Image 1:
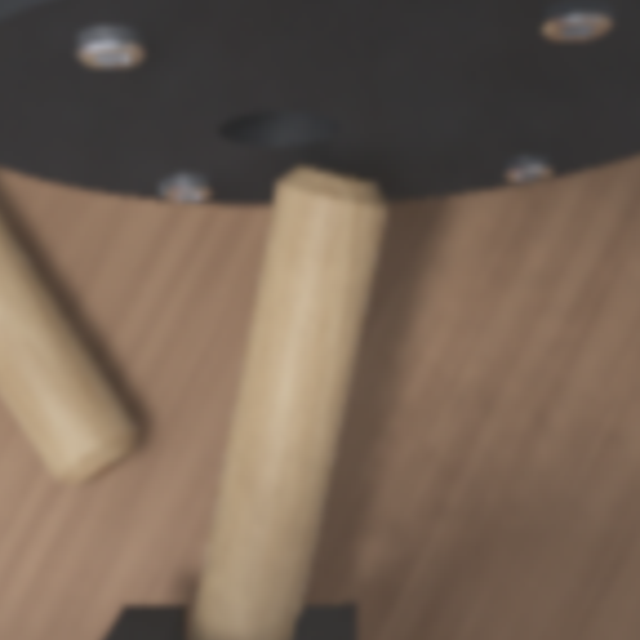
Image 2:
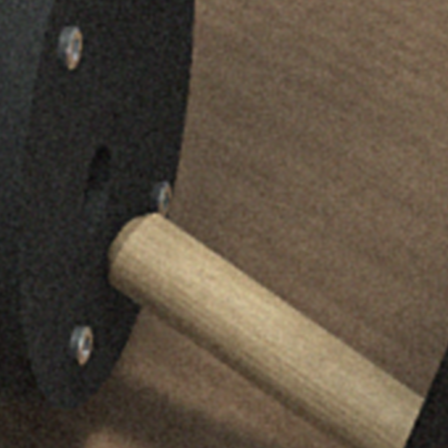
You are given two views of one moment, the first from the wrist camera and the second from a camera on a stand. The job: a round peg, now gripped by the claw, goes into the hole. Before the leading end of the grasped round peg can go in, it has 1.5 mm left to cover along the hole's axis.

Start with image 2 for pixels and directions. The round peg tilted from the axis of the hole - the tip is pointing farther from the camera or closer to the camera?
farther
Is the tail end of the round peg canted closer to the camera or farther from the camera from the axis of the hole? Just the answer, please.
closer
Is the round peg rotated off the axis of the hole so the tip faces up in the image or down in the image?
up
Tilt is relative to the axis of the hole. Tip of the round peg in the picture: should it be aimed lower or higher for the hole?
lower
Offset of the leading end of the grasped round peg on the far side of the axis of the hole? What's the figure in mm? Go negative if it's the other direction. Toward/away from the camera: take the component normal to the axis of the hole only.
9.4
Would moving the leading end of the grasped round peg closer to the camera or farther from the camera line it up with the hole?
closer
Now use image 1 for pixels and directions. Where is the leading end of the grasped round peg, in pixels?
(337, 174)
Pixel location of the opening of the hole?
(279, 129)
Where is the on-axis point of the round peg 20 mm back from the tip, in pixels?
(293, 388)
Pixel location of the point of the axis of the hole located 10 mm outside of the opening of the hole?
(286, 248)
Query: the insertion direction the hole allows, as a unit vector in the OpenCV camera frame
[-0.06, -1.00, 0.04]
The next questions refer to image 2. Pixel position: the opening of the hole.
(97, 187)
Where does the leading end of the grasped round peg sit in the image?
(123, 240)
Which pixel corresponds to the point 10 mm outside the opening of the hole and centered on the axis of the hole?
(179, 201)
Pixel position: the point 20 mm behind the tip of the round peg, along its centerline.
(257, 335)
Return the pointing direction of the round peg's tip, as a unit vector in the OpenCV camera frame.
[-0.80, -0.58, 0.15]
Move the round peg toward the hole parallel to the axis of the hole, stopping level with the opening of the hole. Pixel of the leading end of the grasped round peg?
(111, 238)
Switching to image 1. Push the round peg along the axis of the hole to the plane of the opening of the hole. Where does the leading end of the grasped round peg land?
(336, 157)
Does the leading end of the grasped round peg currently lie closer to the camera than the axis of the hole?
no
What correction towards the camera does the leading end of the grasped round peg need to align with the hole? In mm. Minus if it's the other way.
9.8
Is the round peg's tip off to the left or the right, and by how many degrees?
The right, 15°
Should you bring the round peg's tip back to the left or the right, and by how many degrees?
The left, 15°
